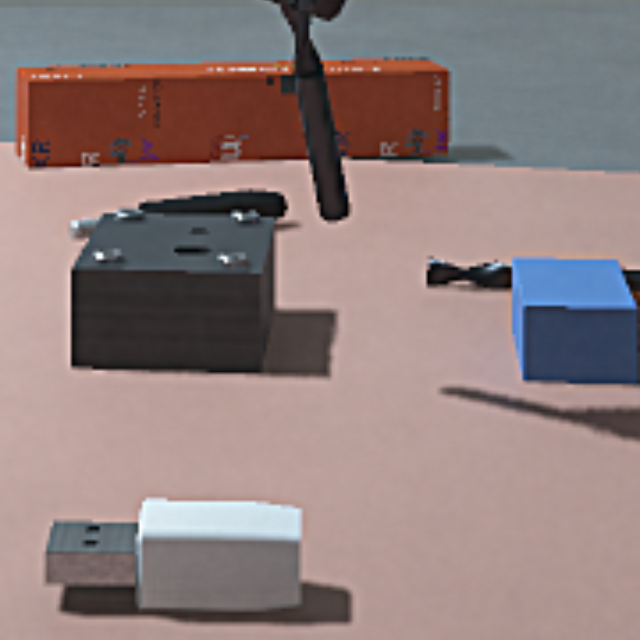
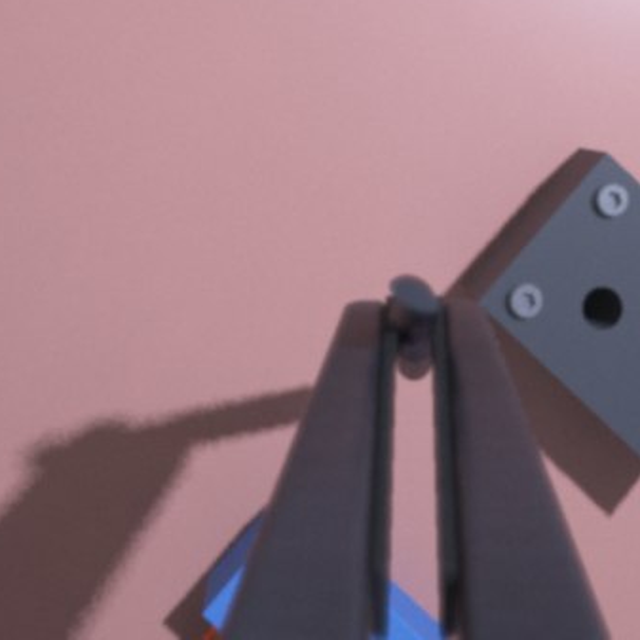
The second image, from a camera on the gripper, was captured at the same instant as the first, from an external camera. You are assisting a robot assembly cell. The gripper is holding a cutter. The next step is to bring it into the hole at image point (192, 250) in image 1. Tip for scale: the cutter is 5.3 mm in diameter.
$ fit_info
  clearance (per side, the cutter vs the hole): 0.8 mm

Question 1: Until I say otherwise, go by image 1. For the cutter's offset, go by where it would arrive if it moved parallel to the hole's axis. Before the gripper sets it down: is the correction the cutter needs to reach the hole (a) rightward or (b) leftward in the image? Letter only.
b

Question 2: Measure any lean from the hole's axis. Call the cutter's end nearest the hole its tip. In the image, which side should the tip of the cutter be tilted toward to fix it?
Left

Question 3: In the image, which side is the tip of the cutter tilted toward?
Right

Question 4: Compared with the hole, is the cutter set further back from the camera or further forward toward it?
Further forward

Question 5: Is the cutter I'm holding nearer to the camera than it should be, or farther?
It's nearer than it should be.

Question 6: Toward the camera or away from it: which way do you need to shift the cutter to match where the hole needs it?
Away

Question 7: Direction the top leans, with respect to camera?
Toward the camera.

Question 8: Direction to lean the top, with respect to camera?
Away from the camera.

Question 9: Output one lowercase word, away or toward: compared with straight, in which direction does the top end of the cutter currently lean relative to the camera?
toward
